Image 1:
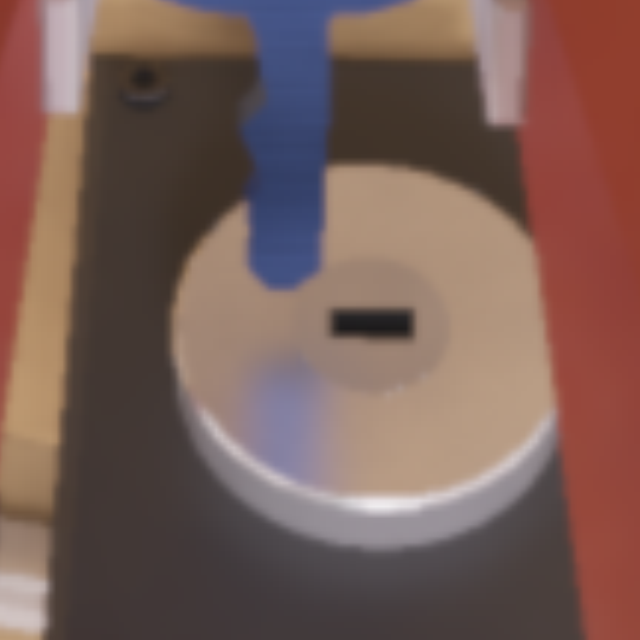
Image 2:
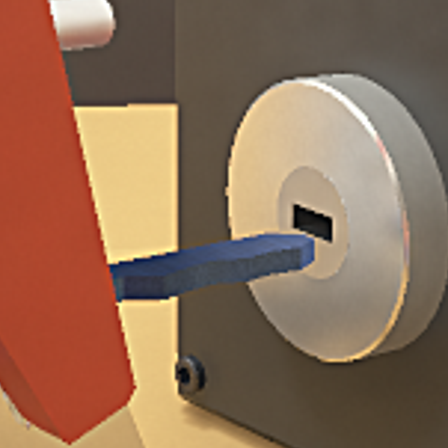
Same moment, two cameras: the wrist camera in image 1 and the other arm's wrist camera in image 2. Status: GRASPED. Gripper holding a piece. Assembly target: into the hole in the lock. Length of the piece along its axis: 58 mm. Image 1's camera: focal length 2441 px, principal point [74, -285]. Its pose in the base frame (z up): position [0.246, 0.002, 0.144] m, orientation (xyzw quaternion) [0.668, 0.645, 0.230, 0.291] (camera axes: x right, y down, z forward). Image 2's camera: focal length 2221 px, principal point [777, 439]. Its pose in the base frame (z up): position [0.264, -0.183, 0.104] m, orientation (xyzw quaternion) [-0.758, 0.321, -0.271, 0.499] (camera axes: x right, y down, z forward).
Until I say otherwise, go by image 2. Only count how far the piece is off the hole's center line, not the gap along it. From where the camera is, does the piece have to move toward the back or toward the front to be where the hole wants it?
back

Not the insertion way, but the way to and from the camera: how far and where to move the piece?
7 mm farther from the camera

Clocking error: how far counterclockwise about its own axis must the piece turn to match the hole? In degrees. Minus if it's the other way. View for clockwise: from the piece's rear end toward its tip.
0

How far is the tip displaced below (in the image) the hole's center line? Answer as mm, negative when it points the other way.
3

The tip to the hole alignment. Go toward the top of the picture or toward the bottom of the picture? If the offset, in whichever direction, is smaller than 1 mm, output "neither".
Up

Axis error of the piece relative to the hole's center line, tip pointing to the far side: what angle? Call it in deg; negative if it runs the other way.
-1
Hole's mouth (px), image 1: [371, 323]
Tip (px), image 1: [280, 276]
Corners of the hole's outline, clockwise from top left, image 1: [327, 307], [414, 309], [415, 340], [328, 338]
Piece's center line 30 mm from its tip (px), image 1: [282, 27]
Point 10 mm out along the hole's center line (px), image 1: [374, 251]
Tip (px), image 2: [308, 247]
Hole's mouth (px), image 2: [312, 222]
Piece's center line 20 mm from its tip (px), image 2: [147, 280]
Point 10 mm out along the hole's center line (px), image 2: [238, 236]
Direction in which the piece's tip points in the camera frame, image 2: [0.66, -0.23, 0.72]
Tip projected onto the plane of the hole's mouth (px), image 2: [354, 238]
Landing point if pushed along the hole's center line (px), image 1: [281, 321]
